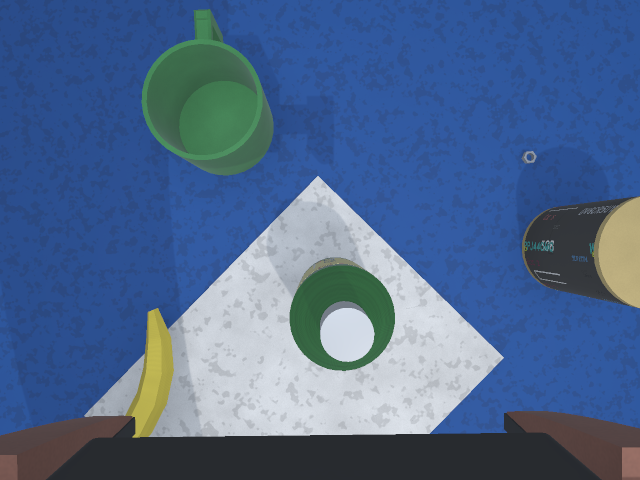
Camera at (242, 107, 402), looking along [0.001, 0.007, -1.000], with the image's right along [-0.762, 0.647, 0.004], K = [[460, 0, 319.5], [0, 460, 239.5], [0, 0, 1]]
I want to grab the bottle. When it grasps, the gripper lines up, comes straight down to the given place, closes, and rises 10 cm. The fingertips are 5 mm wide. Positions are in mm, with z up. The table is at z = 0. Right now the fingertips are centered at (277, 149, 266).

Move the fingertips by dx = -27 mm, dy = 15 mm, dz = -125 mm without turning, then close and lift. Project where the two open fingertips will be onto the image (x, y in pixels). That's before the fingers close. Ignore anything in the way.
(276, 325) and (467, 323)

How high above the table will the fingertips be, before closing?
141 mm

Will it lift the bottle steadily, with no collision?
Yes

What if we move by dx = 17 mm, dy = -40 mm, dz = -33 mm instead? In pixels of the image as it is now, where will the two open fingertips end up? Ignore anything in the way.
(66, 335) and (363, 332)

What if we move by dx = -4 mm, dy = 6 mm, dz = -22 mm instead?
(182, 403) and (498, 399)

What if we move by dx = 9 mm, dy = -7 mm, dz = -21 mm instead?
(127, 401) and (446, 397)

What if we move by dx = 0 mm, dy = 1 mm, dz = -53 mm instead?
(188, 375) and (454, 372)
